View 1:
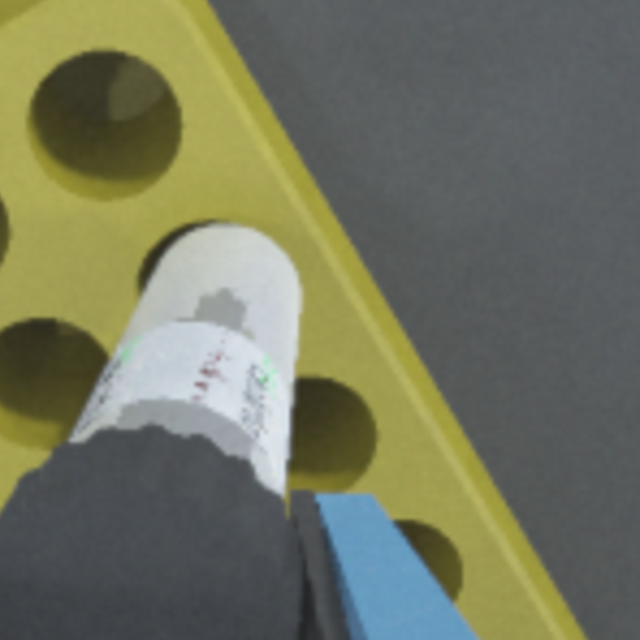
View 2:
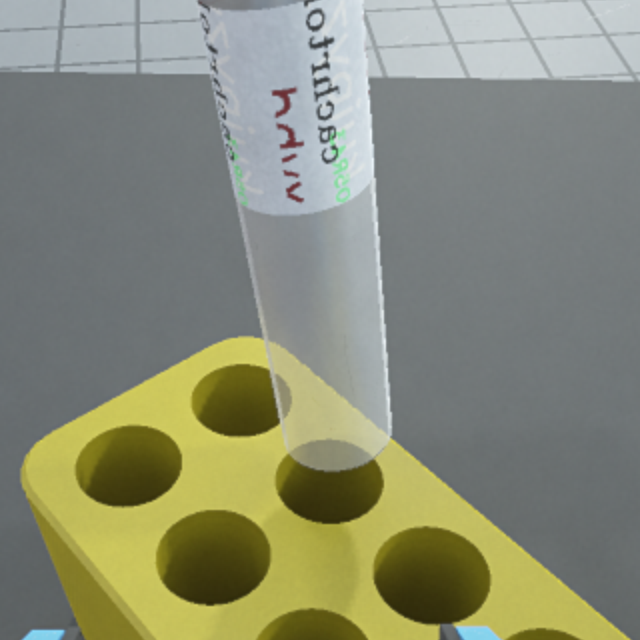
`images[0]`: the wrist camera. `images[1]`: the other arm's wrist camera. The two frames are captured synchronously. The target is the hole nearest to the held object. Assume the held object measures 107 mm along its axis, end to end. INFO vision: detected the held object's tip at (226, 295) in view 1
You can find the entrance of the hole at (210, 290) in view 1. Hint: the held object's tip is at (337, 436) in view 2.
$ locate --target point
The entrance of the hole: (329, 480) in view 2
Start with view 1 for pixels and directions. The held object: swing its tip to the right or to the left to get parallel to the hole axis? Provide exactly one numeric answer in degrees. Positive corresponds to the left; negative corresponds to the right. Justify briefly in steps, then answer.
Tip at (226, 295)
50 mm back along its center line: (194, 405)
If it were straight, that would be at (252, 452)
The difference has a component of 49.4 px to the left
At about 8.97 px/mm, that's 49.4 / 8.97 = 5.5 mm
Its back end leans asin(5.5 / 50) = 6° that way, so its tip points to the right
Answer: +6
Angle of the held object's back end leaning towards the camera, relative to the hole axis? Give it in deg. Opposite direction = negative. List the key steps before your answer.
Tip at (226, 295)
50 mm back along its center line: (194, 405)
If it were straight, that would be at (252, 452)
The difference has a component of 51.6 px nearer to the camera
At about 8.03 px/mm, that's 51.6 / 8.03 = 6.4 mm
Its back end leans asin(6.4 / 50) = 7° that way, so its tip points further from the camera
Answer: +7
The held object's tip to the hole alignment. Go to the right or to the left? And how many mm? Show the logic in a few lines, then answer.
Tip at (226, 295), hole at (210, 290)
Gap along the axis ≈ 10.0 mm
Pushed straight in, it lands at (222, 272)
Its miss has a component of 14.9 px to the right
Scale that way ≈ 6.72 px/mm
Offset = 14.9 / 6.72 = 2.2 mm
Answer: left, 2.2 mm
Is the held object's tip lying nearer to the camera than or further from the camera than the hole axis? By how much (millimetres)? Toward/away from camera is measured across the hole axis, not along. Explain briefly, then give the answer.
View 1: tip at (226, 295), hole at (210, 290)
View 2: tip at (337, 436), hole at (329, 480)
Let g be the gap along the axis, d the offset away from view 1's camera, and s the offset to the right in view 1
s ≈ 2.2 mm
In view 1 it looks 1.1 mm out along the axis: 0.35 g + 0.94 d - 0.01 s = 1.1
In view 2 it looks 8.8 mm out along the axis: 0.63 g - 0.72 d + 0.28 s = 8.8
Solving: g = 10.1 mm, d = -2.6 mm
Answer: nearer, 2.6 mm
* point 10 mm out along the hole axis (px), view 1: (213, 314)
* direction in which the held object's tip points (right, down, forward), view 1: [0.11, -0.27, 0.96]
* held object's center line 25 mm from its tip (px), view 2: (323, 331)
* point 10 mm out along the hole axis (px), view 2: (331, 447)
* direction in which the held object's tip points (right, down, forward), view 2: [0.15, 0.64, 0.75]
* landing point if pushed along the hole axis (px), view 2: (335, 468)
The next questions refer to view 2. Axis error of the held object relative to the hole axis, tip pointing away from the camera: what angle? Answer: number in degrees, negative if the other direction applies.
-5
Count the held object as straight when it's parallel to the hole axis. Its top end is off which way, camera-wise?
Away from the camera.
